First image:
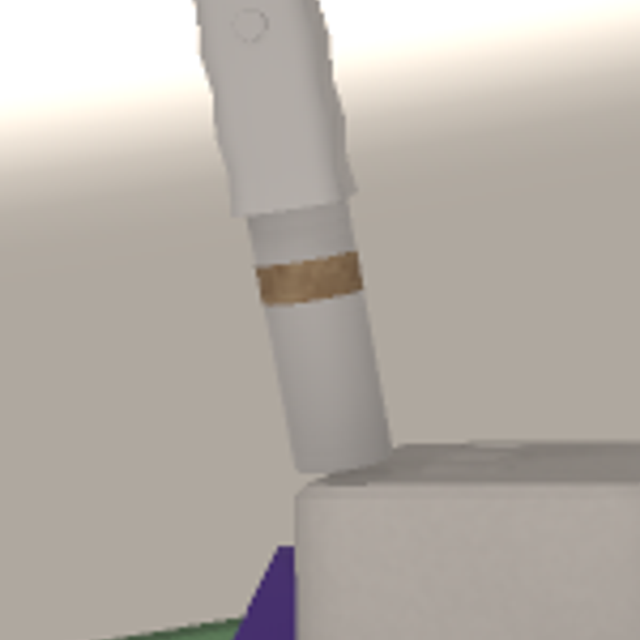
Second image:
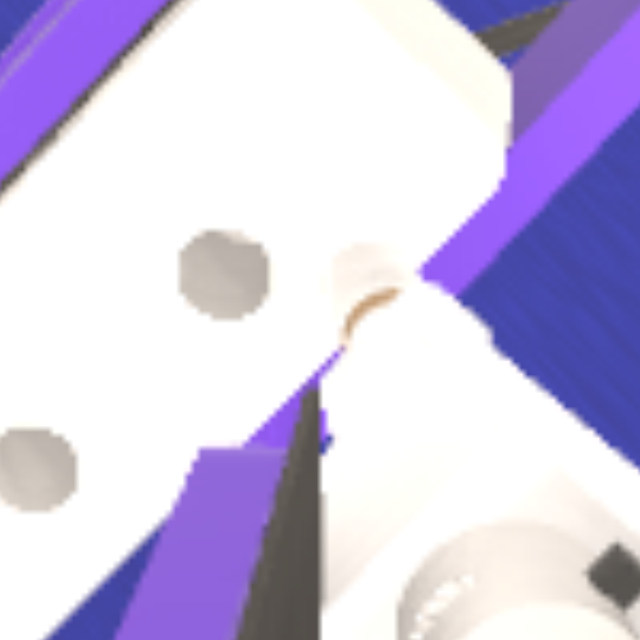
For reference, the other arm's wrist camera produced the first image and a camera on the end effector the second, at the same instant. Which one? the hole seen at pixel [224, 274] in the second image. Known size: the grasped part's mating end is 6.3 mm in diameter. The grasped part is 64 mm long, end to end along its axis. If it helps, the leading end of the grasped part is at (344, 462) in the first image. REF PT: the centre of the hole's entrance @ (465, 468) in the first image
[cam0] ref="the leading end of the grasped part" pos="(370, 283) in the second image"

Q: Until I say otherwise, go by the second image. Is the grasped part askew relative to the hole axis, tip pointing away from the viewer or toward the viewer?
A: away
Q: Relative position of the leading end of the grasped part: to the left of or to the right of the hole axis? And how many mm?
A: right, 9.4 mm
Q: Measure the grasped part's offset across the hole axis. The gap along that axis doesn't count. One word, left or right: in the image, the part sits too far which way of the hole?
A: right
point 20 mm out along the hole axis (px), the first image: (461, 163)
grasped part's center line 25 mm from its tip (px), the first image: (269, 61)
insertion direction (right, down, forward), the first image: [0.01, 1.00, 0.09]
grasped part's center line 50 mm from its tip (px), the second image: (493, 590)
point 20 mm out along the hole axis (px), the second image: (184, 381)
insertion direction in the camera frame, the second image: [0.00, -0.37, 0.93]
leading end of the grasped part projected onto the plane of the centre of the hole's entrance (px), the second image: (371, 279)
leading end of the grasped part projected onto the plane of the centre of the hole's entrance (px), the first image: (344, 474)
